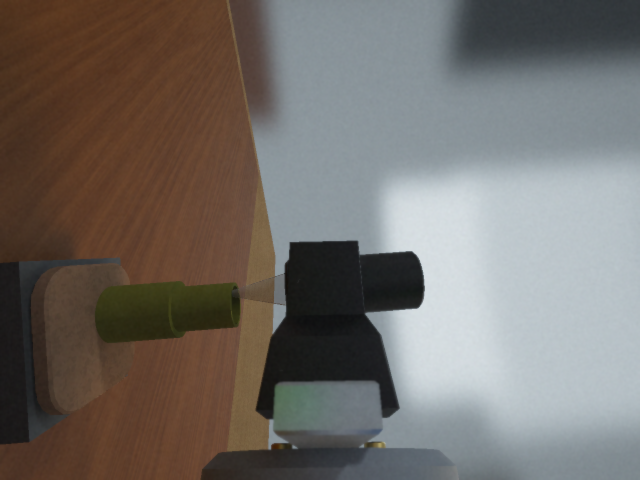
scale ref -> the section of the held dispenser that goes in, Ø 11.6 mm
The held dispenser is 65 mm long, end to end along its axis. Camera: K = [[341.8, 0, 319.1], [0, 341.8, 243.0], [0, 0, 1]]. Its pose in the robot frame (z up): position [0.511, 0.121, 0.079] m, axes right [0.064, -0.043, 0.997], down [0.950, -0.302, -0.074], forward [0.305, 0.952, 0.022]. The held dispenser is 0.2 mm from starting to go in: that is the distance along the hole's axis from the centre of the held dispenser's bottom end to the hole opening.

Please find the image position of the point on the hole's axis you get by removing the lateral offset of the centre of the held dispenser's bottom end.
(236, 304)
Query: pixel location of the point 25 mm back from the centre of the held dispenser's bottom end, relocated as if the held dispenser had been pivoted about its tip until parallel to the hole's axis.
(304, 288)
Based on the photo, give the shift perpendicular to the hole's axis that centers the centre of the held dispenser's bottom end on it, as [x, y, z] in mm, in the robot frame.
[5.7, 2.6, 0.0]
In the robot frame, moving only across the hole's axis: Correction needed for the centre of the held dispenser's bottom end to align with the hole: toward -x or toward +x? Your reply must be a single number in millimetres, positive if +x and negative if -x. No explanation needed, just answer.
5.7
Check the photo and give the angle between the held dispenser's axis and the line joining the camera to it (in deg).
77°
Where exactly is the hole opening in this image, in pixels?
(235, 304)
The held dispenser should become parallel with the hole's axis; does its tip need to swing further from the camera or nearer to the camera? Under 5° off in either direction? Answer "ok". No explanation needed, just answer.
ok
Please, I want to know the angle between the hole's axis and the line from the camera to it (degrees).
77°
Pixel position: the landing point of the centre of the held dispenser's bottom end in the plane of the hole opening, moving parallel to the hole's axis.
(232, 293)
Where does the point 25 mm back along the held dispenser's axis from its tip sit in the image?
(304, 288)
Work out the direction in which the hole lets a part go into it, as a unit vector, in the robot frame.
[0.00, 0.00, -1.00]
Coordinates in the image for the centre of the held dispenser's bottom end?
(232, 293)
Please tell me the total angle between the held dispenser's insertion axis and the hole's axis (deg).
0°
